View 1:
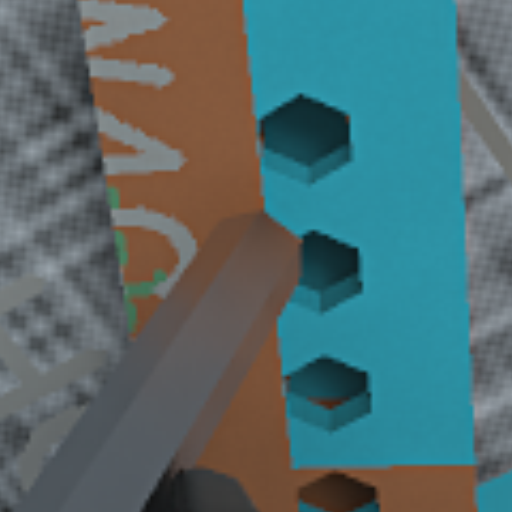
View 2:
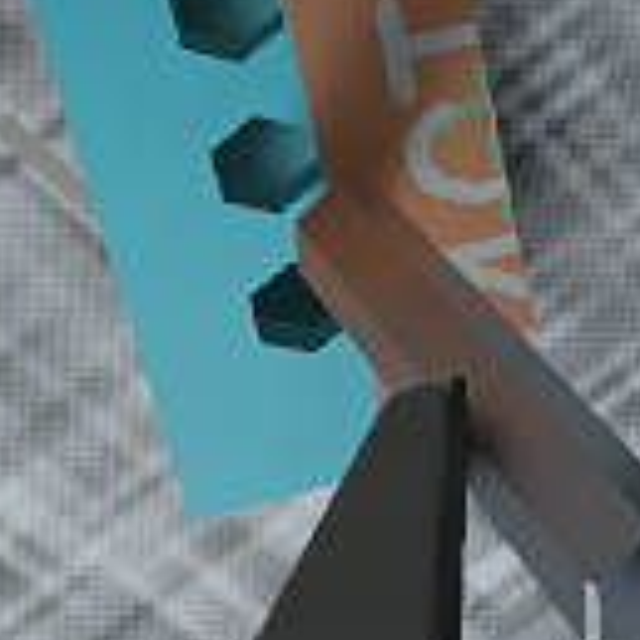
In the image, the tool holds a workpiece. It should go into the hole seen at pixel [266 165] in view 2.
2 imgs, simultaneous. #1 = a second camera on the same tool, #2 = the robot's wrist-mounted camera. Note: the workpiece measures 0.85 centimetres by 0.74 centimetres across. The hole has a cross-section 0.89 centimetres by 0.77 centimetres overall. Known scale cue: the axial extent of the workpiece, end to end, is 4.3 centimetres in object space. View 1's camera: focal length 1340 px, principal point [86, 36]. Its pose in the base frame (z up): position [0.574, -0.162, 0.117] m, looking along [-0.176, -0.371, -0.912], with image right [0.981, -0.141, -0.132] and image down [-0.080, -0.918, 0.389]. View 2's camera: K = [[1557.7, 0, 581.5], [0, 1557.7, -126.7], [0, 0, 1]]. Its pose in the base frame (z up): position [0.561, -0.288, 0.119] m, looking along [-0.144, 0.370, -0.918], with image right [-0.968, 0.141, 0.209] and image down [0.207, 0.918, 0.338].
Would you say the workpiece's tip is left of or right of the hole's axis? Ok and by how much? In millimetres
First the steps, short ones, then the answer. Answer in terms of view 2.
Tip at [340, 229], hole at [266, 165]
Gap along the axis ≈ 3.3 mm
Pushed straight in, it lands at [337, 205]
Its miss has a component of 67.3 px right
Scale that way ≈ 13.37 px/mm
Offset = 67.3 / 13.37 = 5.0 mm
Answer: right, 5.0 mm
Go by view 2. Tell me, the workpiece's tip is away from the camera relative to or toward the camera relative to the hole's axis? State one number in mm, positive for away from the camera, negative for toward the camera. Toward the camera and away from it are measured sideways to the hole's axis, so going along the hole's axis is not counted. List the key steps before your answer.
View 2: tip at [340, 229], hole at [266, 165]
View 1: tip at [261, 247], hole at [316, 272]
Let g be the gap along the axis, d the offset away from view 2's camera, and s the offset to the right in view 2
s ≈ 5.0 mm
In view 2 it looks 5.1 mm out along the axis: 0.5 g + 0.86 d - 0.04 s = 5.1
In view 1 it looks -2.2 mm out along the axis: 0.54 g - 0.84 d - 0.08 s = -2.2
Solving: g = 3.3 mm, d = 4.3 mm
Answer: 4.3
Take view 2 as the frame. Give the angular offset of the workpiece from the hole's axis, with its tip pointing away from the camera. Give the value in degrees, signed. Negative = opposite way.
3
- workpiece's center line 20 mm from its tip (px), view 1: [171, 389]
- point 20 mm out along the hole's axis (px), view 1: [323, 418]
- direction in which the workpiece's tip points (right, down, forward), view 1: [0.44, -0.39, 0.81]
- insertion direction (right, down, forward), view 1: [0.13, -0.39, 0.91]
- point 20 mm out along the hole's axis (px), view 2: [273, 325]
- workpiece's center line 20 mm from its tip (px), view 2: [457, 366]
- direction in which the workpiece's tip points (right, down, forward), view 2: [-0.51, -0.25, 0.82]
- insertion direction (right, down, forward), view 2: [-0.21, -0.34, 0.92]
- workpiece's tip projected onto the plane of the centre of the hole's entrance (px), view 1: [261, 227]
